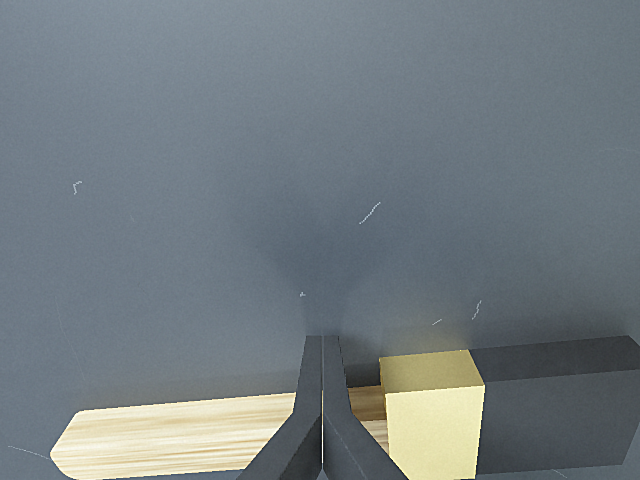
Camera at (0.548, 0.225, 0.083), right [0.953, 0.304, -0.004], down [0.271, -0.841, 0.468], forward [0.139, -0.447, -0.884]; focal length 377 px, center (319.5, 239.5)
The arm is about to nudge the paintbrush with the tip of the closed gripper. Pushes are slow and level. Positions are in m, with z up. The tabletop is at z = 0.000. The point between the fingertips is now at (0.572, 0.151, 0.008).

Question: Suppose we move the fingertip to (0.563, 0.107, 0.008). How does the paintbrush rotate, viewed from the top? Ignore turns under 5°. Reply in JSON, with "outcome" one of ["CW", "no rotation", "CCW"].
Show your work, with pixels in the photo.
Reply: The push goes from (322, 363) to (252, 453).
In the photo, it goes mostly down.
The center of mass is at (383, 422). Projected to the push's height, it's at (384, 427).
The push's line passes left of the center of mass.
Pushing down, left of the center of mass, turns it counterclockwise.
Answer: {"outcome": "CCW"}
